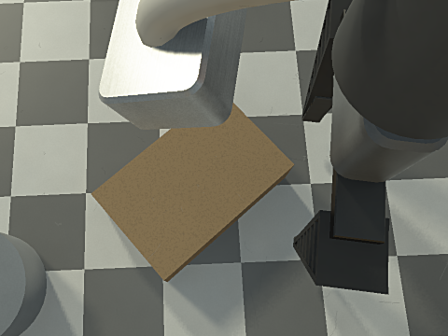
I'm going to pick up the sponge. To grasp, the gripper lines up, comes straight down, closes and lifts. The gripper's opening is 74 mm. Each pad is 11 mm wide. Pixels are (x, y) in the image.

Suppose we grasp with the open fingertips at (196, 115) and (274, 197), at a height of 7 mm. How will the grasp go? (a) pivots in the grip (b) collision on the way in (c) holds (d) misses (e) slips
c
